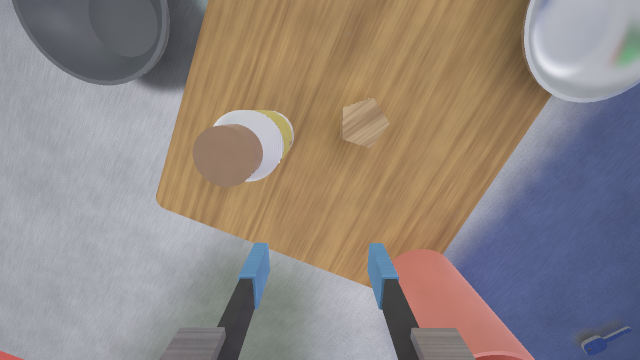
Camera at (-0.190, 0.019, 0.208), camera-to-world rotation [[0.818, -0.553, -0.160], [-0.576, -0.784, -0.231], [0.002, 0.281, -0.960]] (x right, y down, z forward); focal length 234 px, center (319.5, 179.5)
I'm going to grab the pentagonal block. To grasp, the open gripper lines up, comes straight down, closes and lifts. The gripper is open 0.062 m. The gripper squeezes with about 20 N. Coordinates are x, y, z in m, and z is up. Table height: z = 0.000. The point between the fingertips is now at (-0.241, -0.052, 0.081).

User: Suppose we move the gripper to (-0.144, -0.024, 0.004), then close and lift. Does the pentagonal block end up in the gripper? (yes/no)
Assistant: no

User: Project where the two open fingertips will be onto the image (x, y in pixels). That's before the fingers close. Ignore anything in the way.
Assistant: (356, 121) and (429, 122)

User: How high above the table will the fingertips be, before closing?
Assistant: 0.004 m

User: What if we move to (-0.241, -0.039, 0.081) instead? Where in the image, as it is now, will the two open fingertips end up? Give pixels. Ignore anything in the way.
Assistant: (255, 241) and (356, 242)

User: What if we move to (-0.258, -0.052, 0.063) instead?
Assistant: (256, 253) and (343, 253)

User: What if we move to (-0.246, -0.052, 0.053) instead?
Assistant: (271, 237) and (354, 238)

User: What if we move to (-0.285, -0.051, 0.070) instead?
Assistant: (222, 277) and (311, 277)

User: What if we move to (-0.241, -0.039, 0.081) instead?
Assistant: (256, 242) and (356, 242)

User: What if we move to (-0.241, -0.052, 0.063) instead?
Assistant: (273, 241) and (362, 241)

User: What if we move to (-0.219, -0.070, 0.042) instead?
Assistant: (315, 229) and (394, 230)

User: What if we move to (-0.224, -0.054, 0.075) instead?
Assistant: (294, 240) and (390, 241)
